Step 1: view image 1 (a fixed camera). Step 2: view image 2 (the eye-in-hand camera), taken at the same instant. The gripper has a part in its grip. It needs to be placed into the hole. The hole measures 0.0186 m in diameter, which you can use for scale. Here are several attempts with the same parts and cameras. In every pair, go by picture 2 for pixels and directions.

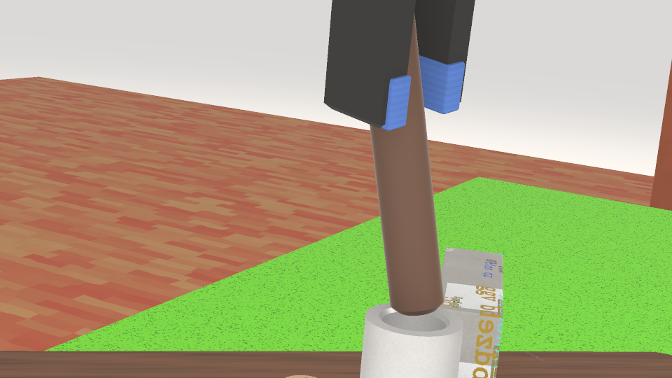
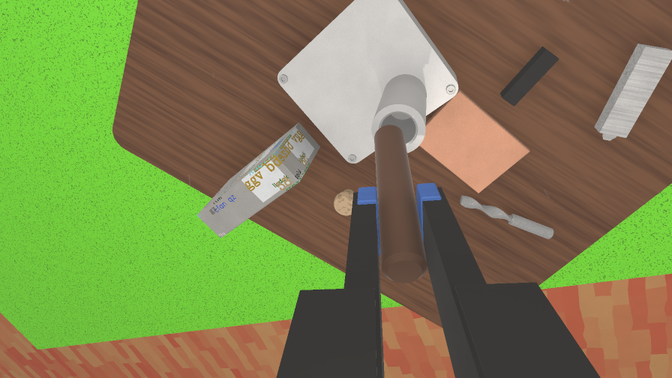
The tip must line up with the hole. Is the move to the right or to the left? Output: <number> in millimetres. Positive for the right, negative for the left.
4.0

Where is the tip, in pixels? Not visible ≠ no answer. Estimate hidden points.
(388, 136)

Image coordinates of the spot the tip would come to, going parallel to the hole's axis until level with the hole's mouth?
(389, 135)

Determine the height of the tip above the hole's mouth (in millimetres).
1.3 mm

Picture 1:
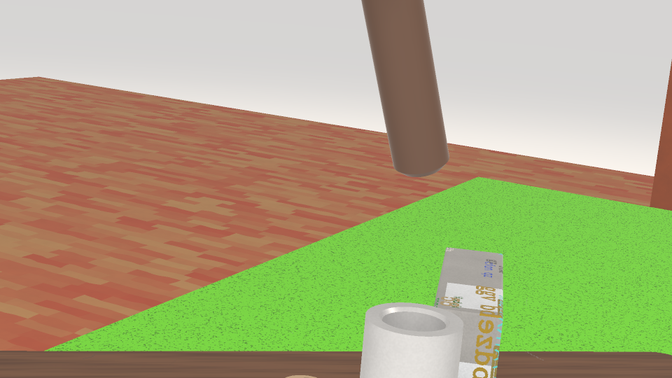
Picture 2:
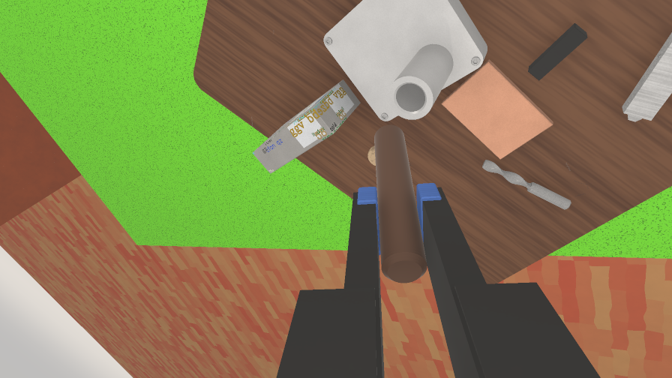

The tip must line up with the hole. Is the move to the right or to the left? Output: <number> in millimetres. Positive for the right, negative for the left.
-1.4

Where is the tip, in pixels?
(388, 136)

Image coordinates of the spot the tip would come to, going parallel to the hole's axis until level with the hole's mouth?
(411, 101)

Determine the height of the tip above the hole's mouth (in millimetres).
44.9 mm
